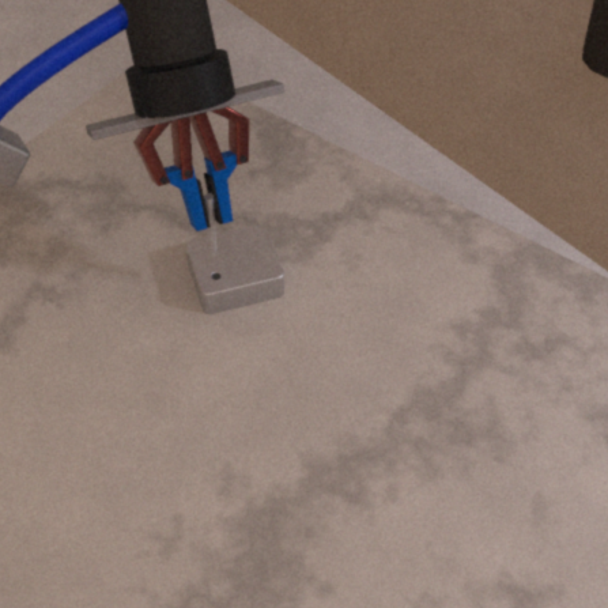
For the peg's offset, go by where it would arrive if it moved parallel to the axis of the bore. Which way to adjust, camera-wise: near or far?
Near.
